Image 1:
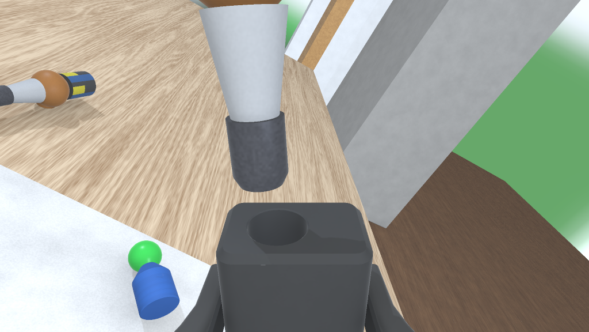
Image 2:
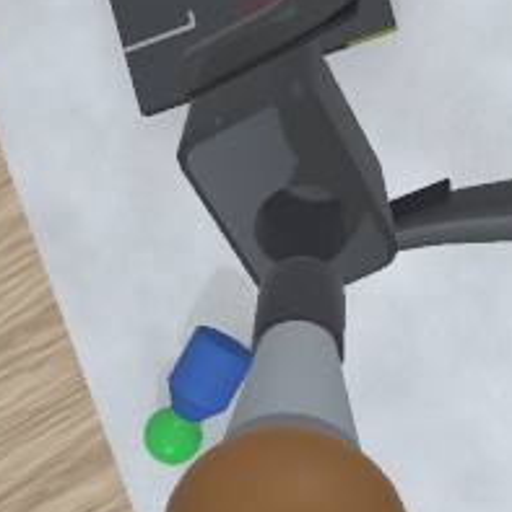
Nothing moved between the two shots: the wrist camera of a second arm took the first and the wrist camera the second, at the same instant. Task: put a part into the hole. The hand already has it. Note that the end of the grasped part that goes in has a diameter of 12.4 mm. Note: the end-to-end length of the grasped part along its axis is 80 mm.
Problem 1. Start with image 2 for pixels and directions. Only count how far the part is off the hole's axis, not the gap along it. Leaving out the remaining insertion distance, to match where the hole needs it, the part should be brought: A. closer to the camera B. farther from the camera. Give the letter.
A
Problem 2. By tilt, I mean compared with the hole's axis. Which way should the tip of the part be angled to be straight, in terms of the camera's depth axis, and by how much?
Away from the camera, 5.3°
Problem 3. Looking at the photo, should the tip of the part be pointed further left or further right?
It should be pointed further left.
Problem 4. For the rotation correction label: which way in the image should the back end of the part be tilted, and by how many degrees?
Right, 2.9°
